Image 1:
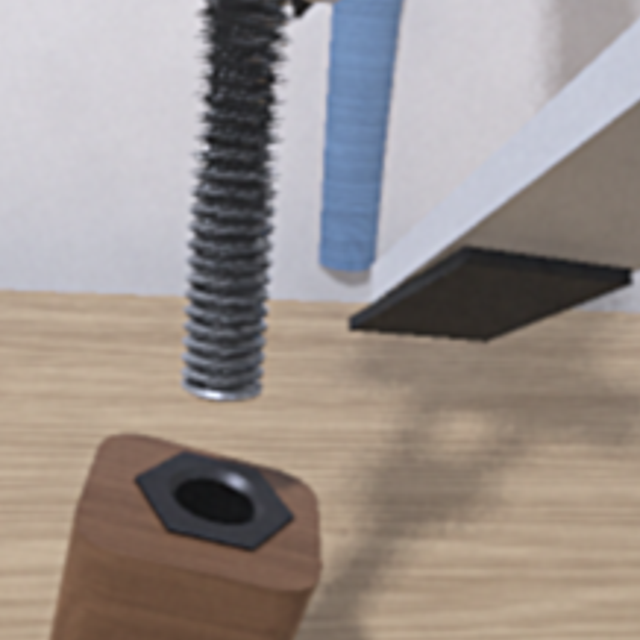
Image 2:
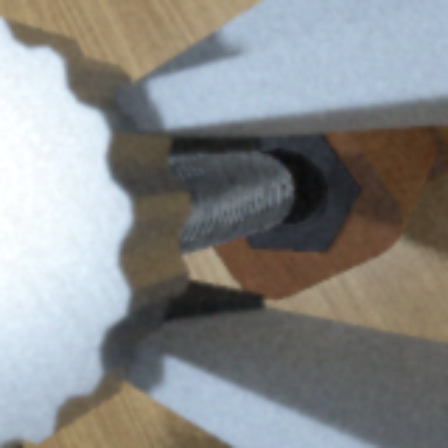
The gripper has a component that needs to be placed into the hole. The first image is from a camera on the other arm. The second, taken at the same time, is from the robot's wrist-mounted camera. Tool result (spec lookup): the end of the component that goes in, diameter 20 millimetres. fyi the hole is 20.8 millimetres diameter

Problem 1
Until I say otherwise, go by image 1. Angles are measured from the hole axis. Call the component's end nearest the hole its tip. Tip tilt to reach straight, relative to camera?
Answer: 8° away from the camera.

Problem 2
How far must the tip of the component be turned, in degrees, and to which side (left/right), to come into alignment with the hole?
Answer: 12 degrees, left

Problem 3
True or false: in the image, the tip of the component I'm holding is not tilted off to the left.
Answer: True

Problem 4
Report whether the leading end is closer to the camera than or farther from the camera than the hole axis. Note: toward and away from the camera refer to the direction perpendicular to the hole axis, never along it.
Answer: farther
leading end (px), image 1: (221, 390)
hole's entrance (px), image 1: (217, 495)
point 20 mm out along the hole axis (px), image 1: (238, 428)
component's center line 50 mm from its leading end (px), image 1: (235, 165)
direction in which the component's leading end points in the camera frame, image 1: [-0.14, 0.89, 0.43]
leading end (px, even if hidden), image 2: (254, 192)
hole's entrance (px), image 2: (281, 191)
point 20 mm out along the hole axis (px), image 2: (260, 213)
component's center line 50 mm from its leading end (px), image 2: (181, 201)
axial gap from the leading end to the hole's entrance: 26.3 mm
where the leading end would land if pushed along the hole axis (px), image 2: (283, 165)
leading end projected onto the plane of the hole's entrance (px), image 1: (195, 479)

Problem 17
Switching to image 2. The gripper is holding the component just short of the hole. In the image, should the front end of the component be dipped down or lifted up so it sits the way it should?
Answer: up
